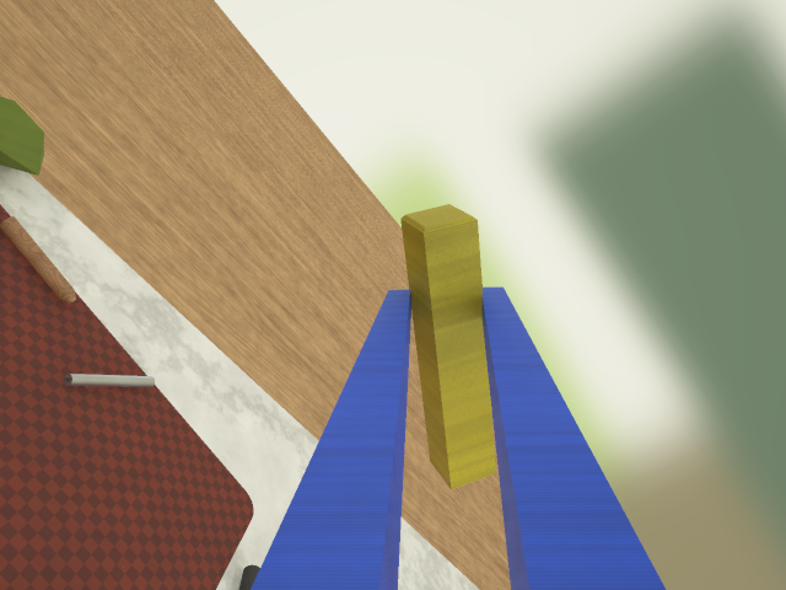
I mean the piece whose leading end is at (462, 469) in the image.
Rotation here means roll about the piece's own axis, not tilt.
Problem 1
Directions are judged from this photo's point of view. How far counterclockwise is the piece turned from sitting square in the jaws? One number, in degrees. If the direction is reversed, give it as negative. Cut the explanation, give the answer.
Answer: 25
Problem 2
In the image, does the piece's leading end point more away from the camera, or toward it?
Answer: away
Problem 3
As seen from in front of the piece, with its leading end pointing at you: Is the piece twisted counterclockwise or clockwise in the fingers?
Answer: clockwise
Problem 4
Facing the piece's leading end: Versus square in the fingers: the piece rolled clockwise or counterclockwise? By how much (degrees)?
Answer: clockwise, 25°
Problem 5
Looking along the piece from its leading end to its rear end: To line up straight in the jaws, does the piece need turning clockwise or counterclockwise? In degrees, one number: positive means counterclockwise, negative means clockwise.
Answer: 25
